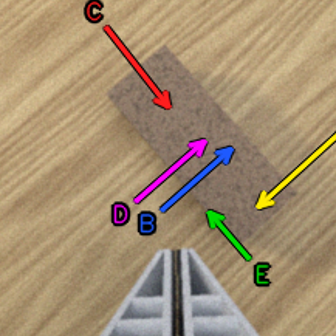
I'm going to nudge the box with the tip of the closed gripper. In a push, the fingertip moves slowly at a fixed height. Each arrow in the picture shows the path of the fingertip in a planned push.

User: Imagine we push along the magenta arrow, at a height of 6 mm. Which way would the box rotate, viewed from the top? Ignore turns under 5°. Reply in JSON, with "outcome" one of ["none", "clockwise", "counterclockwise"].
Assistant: {"outcome": "none"}
